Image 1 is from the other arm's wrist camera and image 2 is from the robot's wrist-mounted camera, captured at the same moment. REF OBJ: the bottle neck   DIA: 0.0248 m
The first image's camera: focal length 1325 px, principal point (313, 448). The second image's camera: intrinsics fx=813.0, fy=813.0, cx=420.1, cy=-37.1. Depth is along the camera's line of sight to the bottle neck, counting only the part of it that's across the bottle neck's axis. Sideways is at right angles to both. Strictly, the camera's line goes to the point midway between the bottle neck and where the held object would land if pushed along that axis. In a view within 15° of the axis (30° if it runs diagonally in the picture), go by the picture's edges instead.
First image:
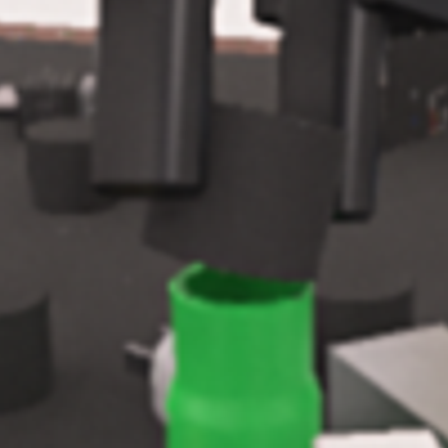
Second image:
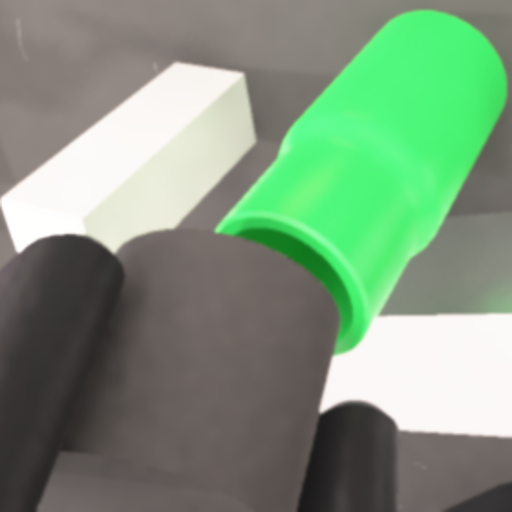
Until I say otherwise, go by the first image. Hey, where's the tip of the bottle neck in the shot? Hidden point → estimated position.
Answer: (241, 282)

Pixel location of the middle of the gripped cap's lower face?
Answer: (228, 260)

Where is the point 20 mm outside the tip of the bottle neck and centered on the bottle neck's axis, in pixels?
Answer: (239, 170)

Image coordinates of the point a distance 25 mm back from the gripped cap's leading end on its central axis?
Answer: (260, 111)

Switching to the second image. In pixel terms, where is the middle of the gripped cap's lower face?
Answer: (226, 297)

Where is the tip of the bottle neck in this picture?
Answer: (285, 288)

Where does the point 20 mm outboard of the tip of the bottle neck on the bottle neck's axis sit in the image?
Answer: (195, 415)

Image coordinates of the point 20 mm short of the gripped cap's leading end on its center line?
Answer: (164, 464)

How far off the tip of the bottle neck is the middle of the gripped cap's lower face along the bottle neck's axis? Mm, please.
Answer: 6 mm

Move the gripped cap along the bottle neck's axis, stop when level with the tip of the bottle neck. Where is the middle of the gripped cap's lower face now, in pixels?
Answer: (251, 265)

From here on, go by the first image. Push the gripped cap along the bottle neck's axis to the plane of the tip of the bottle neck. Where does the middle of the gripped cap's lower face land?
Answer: (229, 293)

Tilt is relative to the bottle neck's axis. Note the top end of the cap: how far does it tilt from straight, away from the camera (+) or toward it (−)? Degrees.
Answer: 13°

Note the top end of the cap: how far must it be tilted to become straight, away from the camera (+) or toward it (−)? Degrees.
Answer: -13°

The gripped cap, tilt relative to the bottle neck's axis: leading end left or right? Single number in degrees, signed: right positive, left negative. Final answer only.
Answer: -13

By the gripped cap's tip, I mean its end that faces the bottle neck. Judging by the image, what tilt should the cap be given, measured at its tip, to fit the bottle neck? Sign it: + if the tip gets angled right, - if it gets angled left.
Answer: 13°

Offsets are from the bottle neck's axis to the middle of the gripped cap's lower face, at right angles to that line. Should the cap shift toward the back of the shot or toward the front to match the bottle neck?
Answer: Toward the back

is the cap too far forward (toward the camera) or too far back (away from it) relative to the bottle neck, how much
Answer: too far forward, 5 mm
